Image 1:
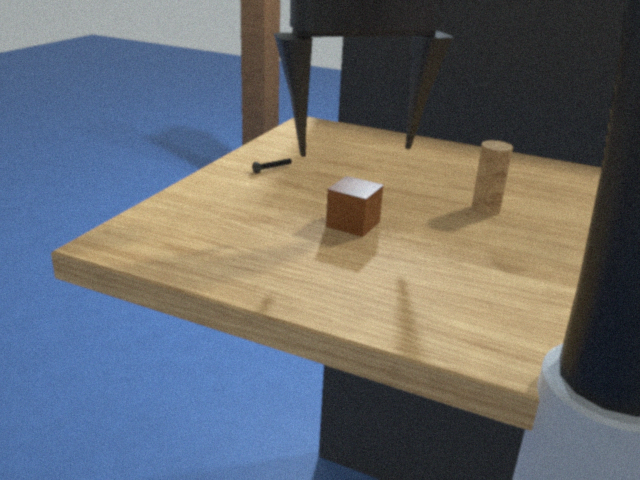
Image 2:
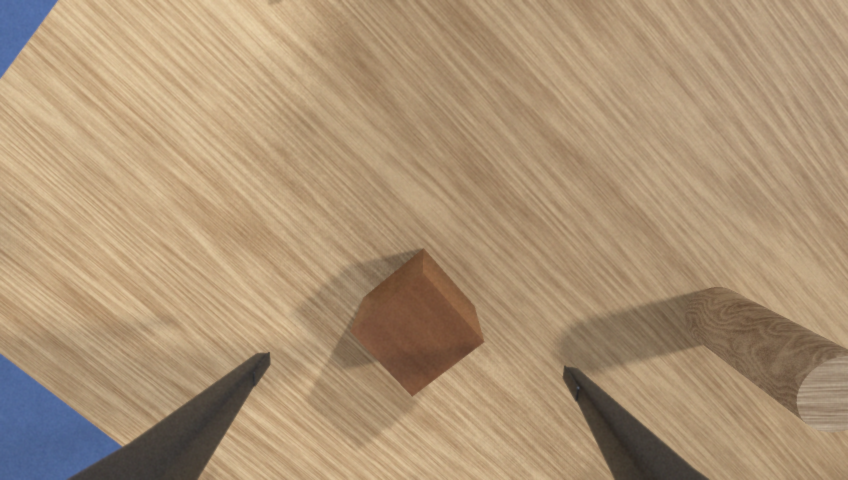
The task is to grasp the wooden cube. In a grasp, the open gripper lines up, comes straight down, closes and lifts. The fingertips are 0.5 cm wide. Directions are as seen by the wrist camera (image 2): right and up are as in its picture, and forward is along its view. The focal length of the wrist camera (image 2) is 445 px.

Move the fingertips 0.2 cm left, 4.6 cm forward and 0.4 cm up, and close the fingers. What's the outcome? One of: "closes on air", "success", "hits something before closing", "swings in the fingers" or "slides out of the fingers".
success
